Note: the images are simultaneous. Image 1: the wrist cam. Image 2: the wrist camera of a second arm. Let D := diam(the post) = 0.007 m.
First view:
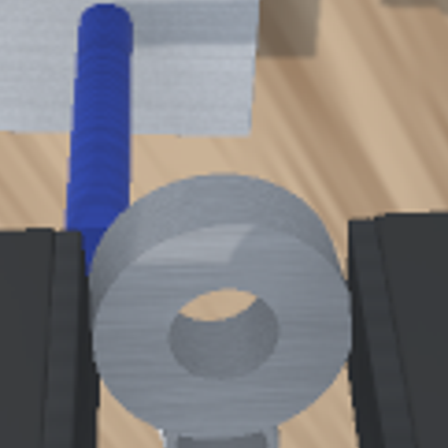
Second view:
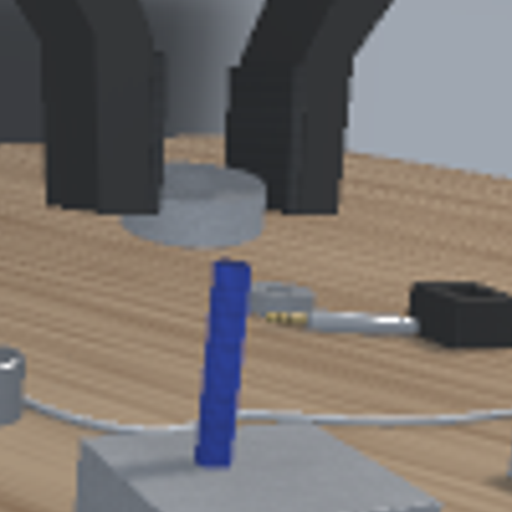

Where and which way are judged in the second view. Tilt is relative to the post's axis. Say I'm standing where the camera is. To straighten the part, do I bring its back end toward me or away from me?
Away
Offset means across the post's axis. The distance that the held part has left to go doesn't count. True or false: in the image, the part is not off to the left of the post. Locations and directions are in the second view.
False
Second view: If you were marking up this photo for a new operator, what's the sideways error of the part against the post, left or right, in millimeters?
Left, 7.8 mm
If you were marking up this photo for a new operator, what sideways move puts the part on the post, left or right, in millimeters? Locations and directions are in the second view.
Right, 7.8 mm
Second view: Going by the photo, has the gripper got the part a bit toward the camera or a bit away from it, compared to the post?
A bit toward the camera, 10.0 mm.
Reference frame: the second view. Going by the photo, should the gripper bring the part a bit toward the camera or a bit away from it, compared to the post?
A bit away from the camera, 10.0 mm.
